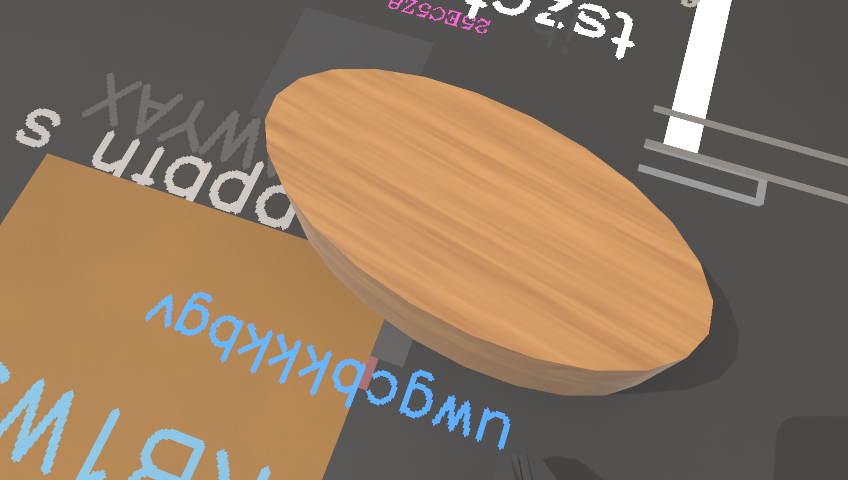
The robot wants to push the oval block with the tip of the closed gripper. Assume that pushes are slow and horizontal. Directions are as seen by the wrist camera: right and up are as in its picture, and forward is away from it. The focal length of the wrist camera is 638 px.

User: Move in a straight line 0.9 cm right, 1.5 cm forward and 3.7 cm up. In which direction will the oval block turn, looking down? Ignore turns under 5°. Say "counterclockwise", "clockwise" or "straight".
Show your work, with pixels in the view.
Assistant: The push goes from [516, 479] to [549, 286].
In the view, it goes mostly up.
The center of mass is at [470, 233].
The push's line passes right of the center of mass.
Pushing up, right of the center of mass, turns it counterclockwise.
Answer: counterclockwise
